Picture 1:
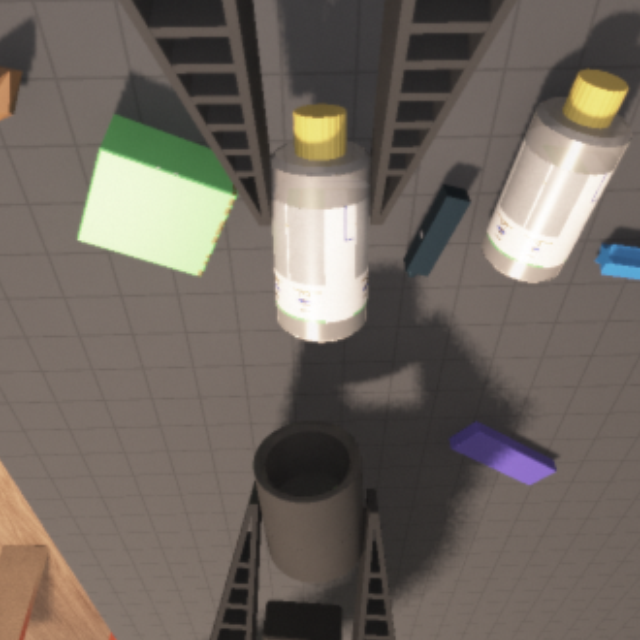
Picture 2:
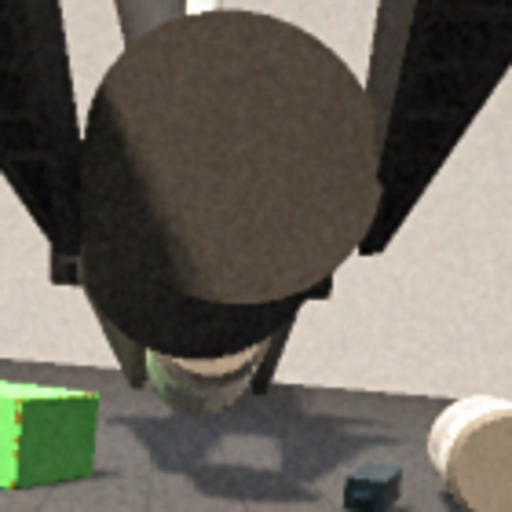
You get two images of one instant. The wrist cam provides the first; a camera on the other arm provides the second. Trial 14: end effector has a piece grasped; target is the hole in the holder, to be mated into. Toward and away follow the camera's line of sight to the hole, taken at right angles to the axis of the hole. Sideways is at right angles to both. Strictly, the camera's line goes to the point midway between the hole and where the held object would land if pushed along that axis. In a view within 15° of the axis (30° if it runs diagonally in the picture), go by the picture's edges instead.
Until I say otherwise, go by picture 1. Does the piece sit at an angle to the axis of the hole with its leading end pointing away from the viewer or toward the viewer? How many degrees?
Toward, 1°

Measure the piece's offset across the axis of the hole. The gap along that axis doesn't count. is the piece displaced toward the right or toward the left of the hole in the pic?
toward the right

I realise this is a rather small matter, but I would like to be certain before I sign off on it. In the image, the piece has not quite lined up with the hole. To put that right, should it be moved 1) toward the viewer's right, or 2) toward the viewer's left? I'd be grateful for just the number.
2

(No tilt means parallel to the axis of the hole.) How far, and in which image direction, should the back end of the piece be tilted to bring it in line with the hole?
4° to the left

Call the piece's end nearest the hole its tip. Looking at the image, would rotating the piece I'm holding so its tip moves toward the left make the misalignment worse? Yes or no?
Yes
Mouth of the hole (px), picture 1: x=306, y=458
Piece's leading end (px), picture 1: x=321, y=319
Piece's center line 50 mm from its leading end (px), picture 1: x=320, y=181
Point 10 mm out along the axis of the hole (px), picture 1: x=304, y=440
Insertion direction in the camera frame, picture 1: [0.08, 0.84, 0.53]
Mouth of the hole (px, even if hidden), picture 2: x=196, y=244
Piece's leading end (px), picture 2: x=210, y=320
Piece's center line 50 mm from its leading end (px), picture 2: x=200, y=359
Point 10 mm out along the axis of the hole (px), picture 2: x=190, y=257
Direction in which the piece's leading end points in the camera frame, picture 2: [0.07, -0.15, -0.99]
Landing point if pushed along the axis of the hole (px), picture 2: x=255, y=252
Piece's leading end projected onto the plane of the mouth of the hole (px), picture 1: x=334, y=455

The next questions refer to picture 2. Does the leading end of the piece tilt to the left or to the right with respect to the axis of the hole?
Left

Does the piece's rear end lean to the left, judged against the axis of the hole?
No
